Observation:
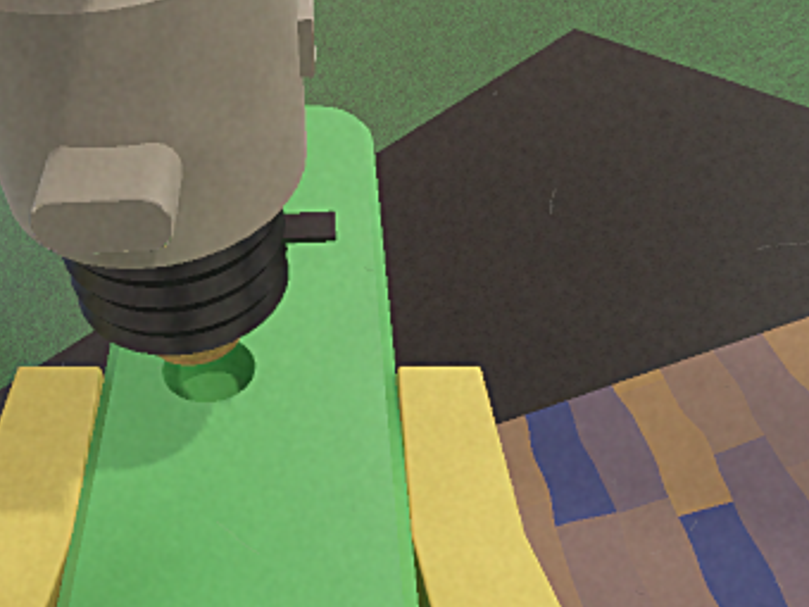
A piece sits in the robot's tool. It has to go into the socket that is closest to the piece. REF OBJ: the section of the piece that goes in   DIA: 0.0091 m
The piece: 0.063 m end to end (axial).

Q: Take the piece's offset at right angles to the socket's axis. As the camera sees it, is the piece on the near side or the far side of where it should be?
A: the near side
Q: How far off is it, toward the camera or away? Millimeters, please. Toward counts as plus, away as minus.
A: +10.2 mm
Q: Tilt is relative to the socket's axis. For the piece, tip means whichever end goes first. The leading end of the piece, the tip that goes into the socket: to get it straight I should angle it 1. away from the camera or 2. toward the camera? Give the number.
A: 2
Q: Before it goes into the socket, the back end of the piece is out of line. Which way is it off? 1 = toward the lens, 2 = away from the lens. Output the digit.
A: 1
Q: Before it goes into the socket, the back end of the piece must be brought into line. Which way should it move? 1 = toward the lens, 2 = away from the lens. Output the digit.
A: 2
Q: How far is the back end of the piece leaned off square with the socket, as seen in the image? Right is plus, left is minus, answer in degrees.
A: -3.2°
